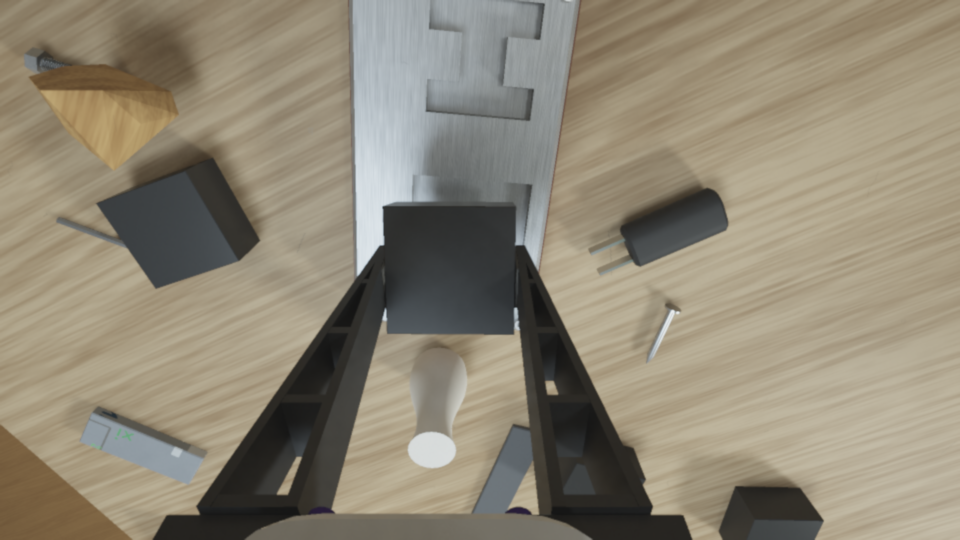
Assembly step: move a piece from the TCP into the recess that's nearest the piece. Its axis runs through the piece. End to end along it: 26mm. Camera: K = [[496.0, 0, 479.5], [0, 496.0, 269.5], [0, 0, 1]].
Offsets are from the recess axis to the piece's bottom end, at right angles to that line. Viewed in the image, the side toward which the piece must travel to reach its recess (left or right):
Right

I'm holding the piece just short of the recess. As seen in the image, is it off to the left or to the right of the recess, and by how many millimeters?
To the left, 5 mm

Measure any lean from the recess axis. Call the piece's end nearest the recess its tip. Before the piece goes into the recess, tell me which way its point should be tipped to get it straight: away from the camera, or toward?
Toward

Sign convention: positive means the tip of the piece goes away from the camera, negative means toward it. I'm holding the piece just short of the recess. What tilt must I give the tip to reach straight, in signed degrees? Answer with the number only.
-13.9

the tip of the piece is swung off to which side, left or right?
right

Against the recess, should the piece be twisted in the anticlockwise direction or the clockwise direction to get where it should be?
clockwise

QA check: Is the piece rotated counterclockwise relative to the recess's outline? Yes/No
Yes

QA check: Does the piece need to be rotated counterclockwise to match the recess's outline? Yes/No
No

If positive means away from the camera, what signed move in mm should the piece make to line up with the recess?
+3 mm
